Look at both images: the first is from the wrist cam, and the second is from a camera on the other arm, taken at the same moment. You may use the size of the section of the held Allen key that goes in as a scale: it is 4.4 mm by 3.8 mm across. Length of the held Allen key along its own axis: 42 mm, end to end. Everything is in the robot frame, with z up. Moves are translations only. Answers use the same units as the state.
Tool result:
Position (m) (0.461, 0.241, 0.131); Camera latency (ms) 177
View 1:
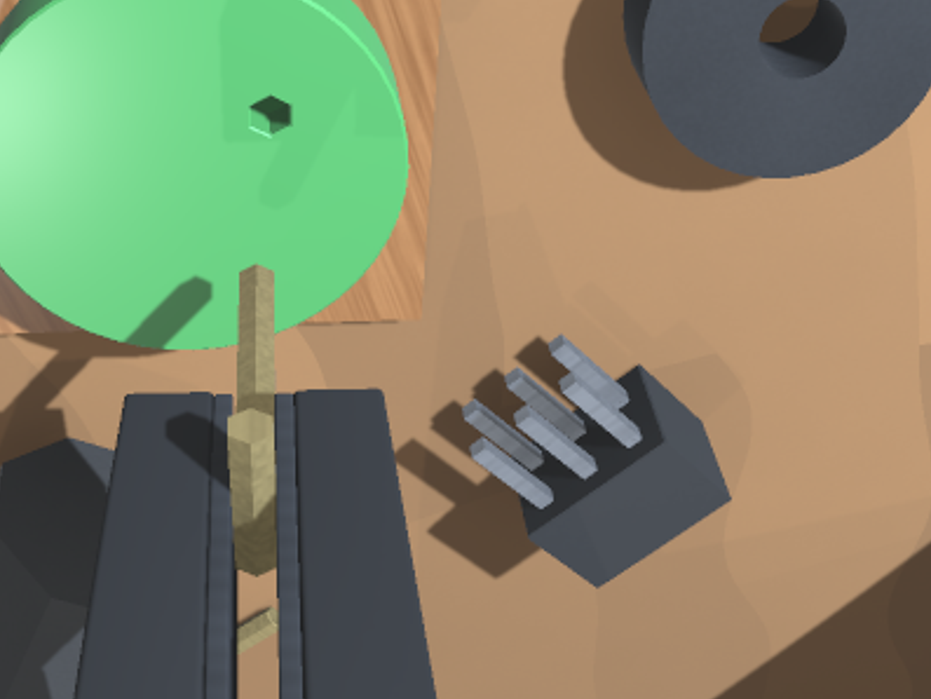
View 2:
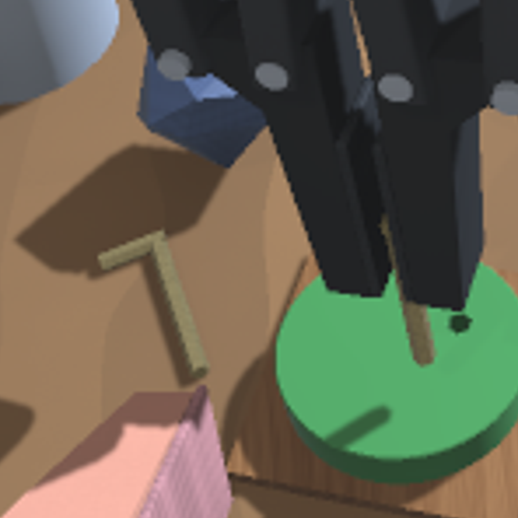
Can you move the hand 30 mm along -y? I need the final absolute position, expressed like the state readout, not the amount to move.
(0.461, 0.211, 0.131)
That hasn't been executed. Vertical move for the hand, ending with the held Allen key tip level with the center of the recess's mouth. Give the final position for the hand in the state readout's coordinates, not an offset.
(0.461, 0.241, 0.122)
